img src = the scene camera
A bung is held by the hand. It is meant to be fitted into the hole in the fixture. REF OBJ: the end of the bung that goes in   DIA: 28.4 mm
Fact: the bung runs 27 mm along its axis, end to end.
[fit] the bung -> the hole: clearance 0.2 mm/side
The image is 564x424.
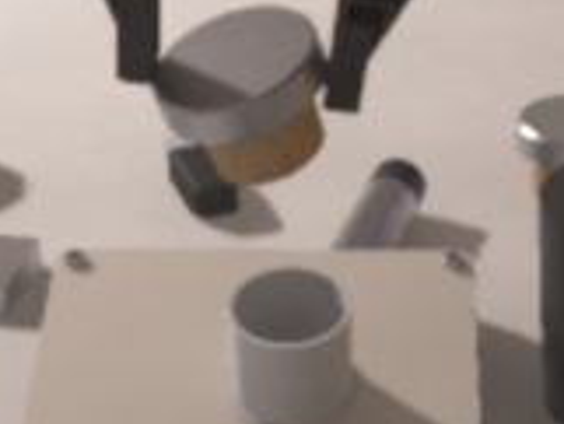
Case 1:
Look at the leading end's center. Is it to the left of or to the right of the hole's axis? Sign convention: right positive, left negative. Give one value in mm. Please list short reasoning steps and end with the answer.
Leading end at (271, 148), hole at (288, 305)
Gap along the axis ≈ 48.7 mm
Pushed straight in, it lands at (278, 305)
Its miss has a component of 10.6 px left
Scale that way ≈ 3.99 px/mm
Offset = 10.6 / 3.99 = 2.7 mm
Final answer: -2.7
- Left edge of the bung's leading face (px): (217, 163)
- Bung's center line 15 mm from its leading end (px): (249, 98)
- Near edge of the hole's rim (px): (290, 343)
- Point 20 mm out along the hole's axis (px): (286, 243)
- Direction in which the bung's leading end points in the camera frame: [0.28, 0.70, 0.66]
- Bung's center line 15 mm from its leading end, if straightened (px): (268, 95)
